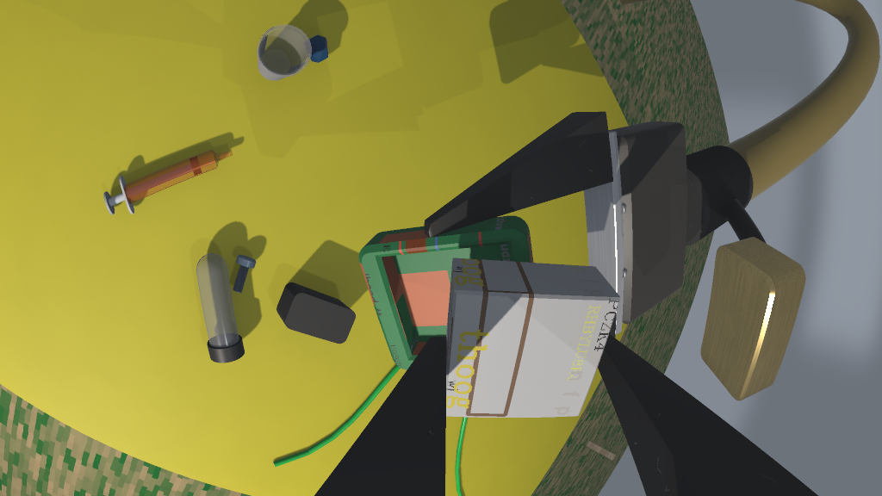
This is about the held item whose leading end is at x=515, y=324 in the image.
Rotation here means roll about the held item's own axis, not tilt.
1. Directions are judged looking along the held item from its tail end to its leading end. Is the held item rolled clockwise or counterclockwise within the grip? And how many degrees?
3.9 deg clockwise

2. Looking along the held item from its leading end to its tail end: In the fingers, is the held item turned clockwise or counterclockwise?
Counterclockwise

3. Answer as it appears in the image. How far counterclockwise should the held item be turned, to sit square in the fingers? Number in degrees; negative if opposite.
3.9
